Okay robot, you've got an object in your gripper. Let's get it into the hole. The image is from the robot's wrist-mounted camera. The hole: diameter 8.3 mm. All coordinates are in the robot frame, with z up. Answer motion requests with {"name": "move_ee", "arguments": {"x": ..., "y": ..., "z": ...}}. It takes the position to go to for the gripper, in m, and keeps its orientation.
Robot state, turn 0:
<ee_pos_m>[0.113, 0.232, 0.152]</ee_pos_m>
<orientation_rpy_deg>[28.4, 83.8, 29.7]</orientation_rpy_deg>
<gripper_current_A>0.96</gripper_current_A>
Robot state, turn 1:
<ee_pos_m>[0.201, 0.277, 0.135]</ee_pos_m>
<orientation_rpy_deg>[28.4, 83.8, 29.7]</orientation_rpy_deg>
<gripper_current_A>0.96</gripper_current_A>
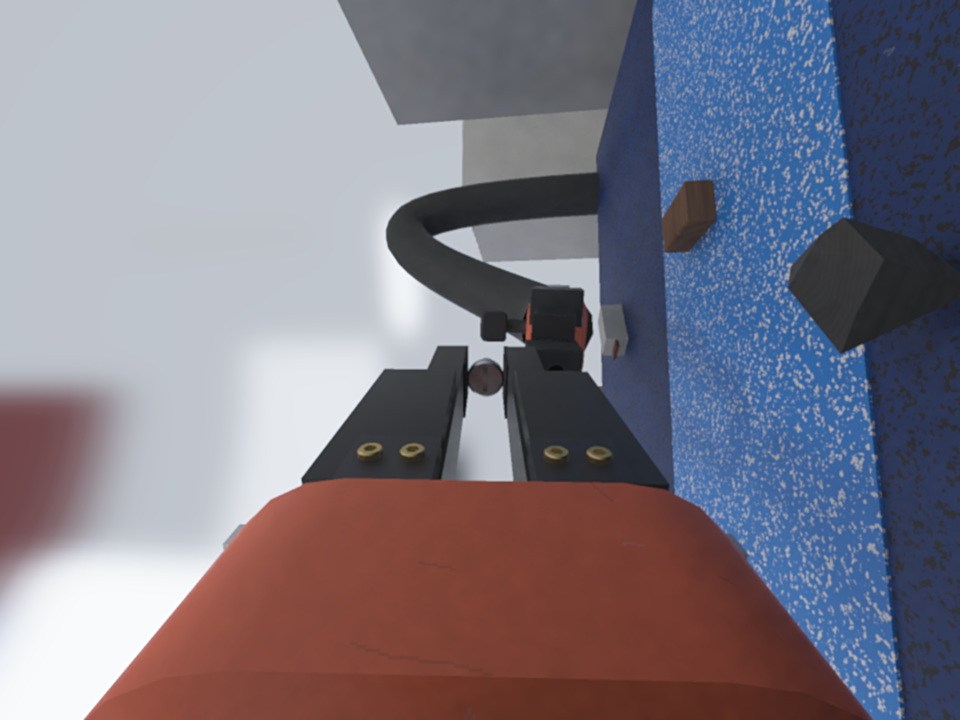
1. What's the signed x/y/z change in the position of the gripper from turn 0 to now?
[0.088, 0.045, -0.017]
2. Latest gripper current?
0.96 A
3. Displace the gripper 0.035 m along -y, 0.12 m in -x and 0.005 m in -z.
{"name": "move_ee", "arguments": {"x": 0.081, "y": 0.242, "z": 0.130}}
